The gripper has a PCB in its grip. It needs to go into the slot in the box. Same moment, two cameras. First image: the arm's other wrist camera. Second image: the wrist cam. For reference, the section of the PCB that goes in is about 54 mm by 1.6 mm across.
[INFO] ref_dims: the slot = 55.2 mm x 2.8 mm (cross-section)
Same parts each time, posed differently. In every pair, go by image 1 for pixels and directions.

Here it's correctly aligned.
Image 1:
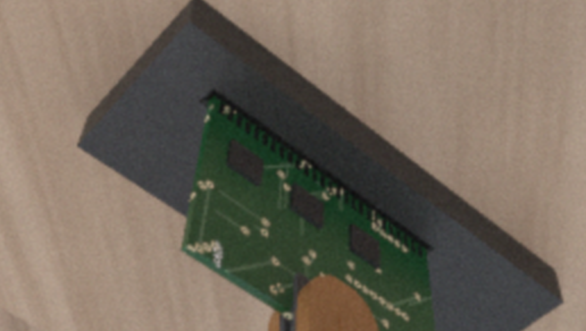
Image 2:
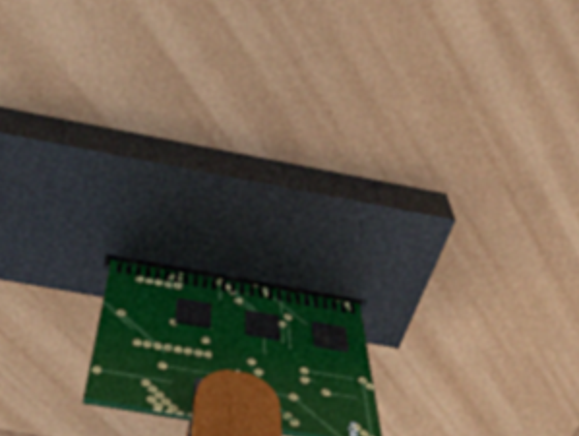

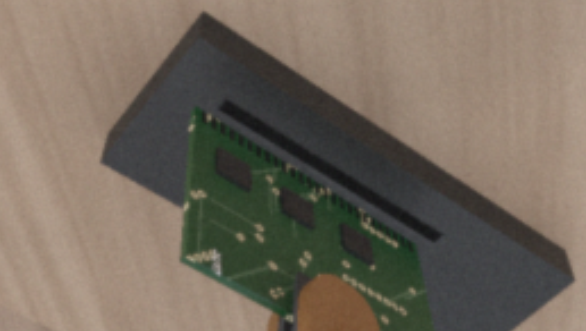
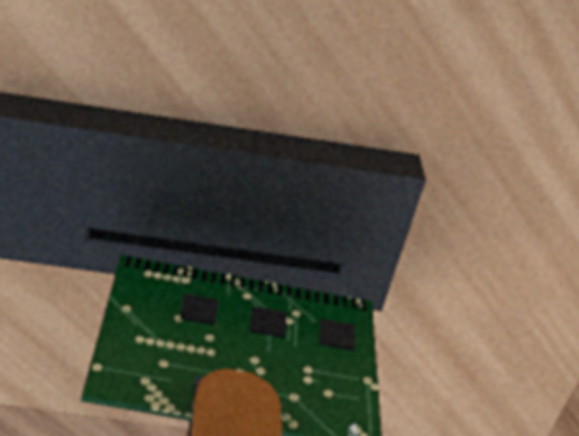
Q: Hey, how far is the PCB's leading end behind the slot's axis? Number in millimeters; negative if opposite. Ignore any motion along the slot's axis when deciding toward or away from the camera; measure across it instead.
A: -4.8
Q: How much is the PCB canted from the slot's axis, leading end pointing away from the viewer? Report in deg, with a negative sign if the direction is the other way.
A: 0
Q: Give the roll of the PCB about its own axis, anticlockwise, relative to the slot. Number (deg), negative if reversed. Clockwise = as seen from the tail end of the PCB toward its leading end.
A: -2
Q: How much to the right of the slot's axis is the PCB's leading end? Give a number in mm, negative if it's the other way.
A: -5.1
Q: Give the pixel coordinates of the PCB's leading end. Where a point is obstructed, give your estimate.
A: (310, 181)
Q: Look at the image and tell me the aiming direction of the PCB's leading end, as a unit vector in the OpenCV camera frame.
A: [-0.06, -0.62, 0.78]
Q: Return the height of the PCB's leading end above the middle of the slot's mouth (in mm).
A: 7.2 mm

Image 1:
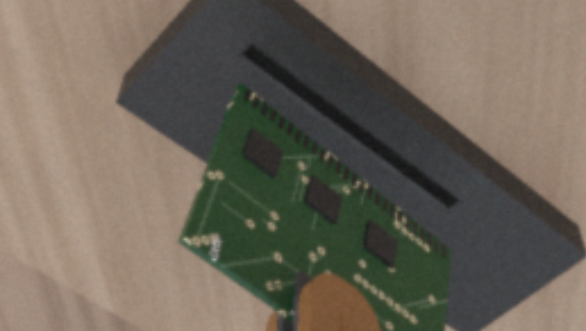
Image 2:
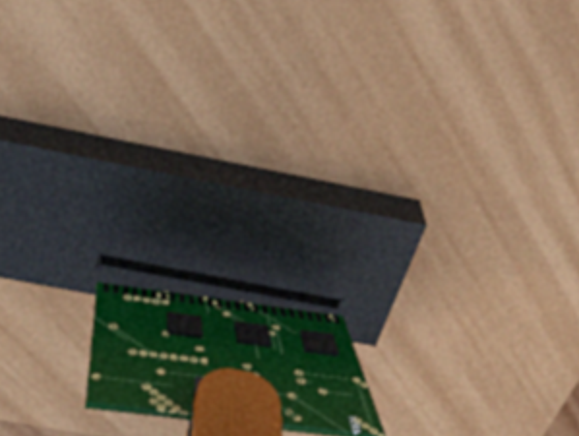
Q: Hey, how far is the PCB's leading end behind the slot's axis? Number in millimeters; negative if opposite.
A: +1.9
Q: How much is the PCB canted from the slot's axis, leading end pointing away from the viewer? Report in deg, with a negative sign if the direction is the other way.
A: -2
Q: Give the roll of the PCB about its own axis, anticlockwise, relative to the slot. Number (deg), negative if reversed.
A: 0
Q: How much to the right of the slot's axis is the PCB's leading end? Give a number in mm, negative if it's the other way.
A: -1.8
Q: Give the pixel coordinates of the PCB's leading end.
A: (348, 171)
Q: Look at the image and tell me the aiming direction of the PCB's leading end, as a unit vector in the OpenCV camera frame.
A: [0.16, -0.66, 0.74]
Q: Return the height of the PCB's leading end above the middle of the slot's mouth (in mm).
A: 9.6 mm

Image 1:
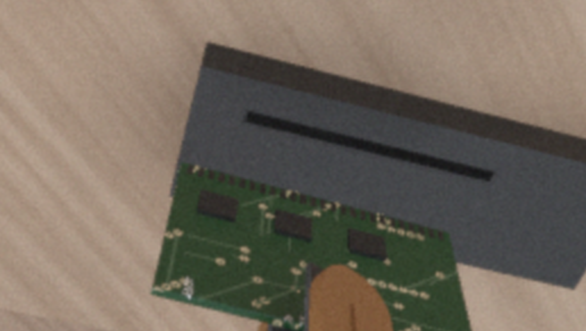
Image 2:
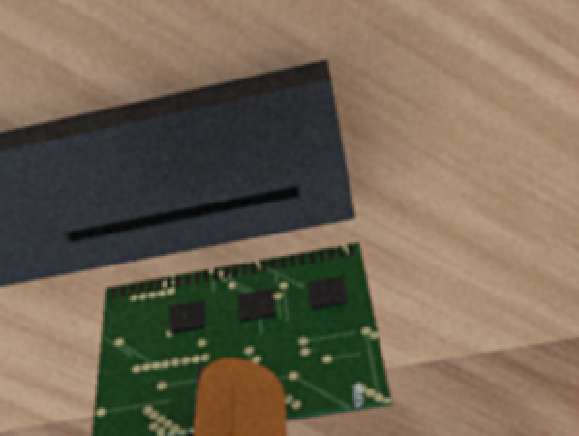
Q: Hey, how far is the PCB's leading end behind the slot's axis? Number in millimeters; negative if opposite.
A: -4.2
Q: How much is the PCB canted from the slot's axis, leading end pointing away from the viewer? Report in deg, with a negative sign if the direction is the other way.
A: +8
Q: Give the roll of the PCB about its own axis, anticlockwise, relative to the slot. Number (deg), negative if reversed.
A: -1
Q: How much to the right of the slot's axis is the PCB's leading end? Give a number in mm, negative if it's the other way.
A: -11.3
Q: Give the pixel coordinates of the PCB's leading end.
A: (316, 200)
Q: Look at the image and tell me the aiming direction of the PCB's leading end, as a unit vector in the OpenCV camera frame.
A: [0.00, -0.51, 0.86]
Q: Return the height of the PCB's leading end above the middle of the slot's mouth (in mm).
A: 22.8 mm

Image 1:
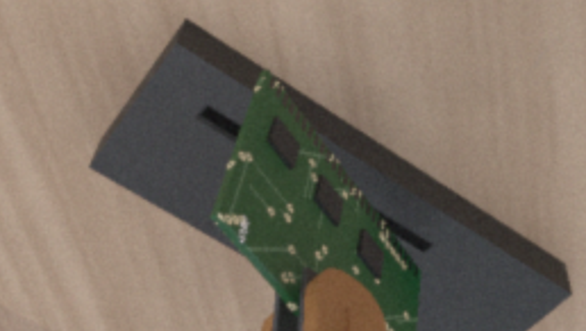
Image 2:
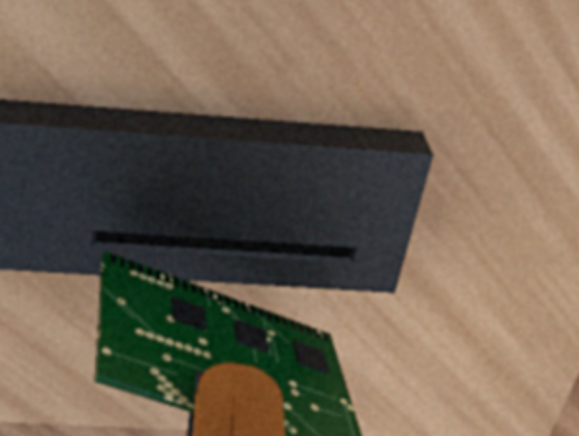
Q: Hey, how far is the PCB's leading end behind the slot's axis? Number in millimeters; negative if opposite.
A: -6.9
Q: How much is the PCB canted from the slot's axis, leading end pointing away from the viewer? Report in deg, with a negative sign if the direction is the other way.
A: -2
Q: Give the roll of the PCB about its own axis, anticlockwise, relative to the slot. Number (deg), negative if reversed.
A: -21
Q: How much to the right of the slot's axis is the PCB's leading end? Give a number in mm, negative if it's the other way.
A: +4.8
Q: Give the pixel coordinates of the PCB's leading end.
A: (346, 177)
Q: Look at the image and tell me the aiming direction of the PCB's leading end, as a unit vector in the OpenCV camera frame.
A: [0.14, -0.62, 0.77]
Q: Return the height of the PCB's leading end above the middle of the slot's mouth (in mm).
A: 6.4 mm

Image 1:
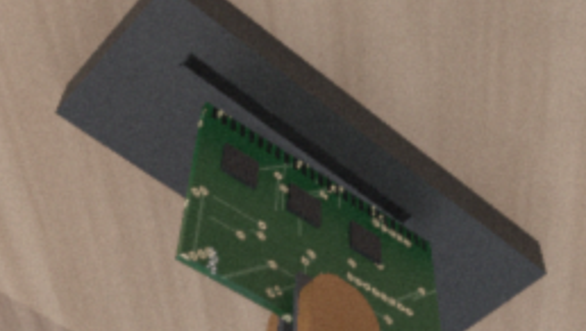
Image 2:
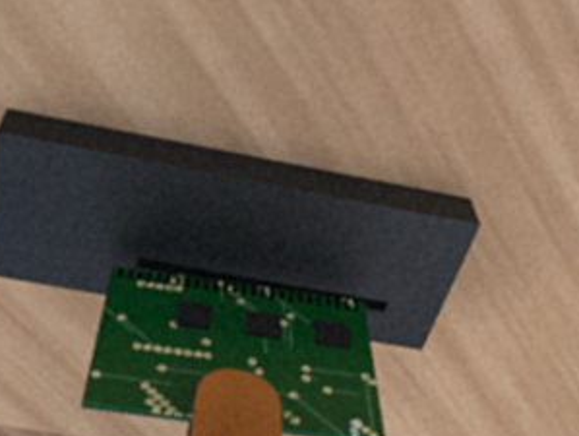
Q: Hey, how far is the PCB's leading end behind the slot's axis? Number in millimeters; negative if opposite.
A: +4.9
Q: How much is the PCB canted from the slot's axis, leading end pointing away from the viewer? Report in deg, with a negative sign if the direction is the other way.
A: -1
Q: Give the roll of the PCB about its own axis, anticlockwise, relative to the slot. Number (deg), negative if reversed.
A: +3
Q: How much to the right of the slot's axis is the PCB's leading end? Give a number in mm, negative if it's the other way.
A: +3.7
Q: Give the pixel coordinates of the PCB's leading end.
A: (322, 177)
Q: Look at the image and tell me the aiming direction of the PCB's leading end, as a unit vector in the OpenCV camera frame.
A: [0.01, -0.63, 0.77]
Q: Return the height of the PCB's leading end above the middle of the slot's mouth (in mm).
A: 3.0 mm
